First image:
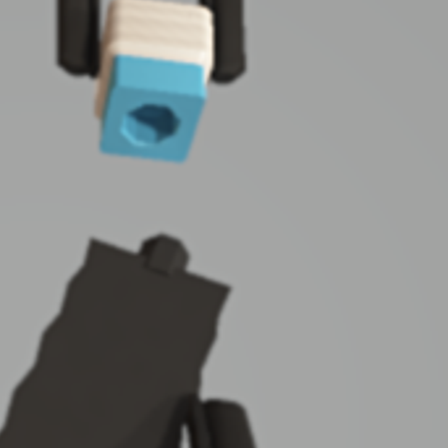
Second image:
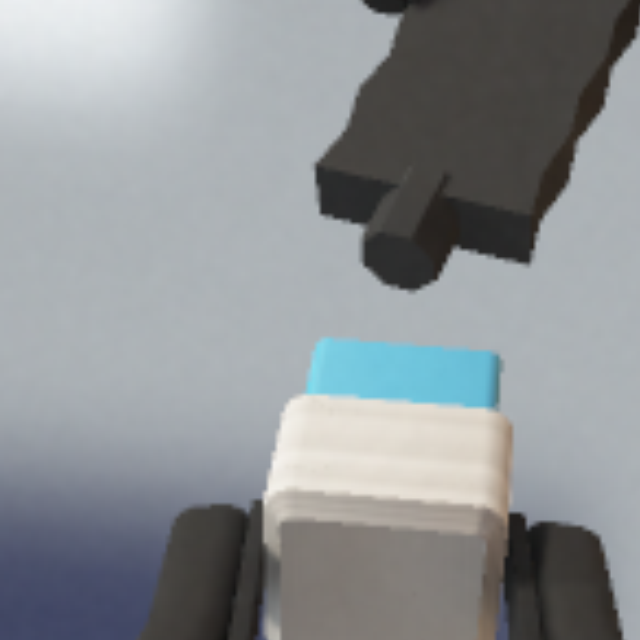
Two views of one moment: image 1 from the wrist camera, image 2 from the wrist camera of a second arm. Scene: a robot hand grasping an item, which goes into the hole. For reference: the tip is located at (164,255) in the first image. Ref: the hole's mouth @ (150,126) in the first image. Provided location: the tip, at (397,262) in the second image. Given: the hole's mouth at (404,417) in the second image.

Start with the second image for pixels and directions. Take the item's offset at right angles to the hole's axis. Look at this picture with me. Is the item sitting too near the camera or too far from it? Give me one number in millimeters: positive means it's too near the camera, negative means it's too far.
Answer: -2 mm

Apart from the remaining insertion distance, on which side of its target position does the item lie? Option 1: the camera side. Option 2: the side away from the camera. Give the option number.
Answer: 2

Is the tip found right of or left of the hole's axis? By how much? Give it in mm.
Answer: 3 mm left

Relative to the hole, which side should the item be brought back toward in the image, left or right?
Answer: Right

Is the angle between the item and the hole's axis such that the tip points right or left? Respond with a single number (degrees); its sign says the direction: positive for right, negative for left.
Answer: -15

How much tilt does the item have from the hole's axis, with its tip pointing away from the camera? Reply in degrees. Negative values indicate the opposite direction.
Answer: 15
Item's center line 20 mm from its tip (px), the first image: (137,323)
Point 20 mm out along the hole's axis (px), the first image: (149,207)
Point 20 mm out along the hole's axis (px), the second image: (421,294)
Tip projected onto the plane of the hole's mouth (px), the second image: (370,432)
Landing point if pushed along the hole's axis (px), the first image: (165,136)

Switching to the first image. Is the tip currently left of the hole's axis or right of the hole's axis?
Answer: Right

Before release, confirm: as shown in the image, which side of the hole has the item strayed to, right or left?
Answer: Right
